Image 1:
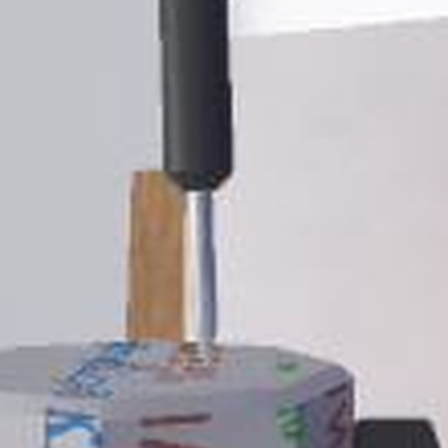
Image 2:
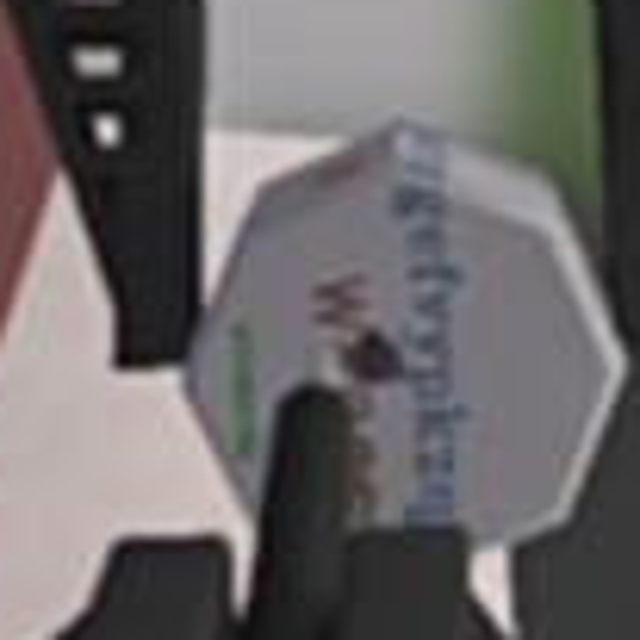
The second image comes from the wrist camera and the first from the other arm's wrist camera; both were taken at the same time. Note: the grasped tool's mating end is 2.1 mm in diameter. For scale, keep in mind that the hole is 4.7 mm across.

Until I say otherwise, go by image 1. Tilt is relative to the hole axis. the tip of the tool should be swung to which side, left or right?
left

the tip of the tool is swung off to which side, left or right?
right

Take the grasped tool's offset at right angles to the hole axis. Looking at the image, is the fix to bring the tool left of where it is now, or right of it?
The fix is to bring it left.

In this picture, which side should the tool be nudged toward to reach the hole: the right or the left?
It should be nudged toward the left.

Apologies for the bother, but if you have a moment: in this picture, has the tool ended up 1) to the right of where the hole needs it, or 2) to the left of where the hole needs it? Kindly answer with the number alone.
1

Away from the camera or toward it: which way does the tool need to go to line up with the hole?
away

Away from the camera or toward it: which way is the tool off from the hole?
toward

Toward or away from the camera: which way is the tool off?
Toward the camera

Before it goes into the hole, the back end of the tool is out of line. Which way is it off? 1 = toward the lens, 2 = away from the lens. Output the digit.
2

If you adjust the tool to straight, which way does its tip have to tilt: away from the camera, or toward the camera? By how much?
Away from the camera, 2 degrees
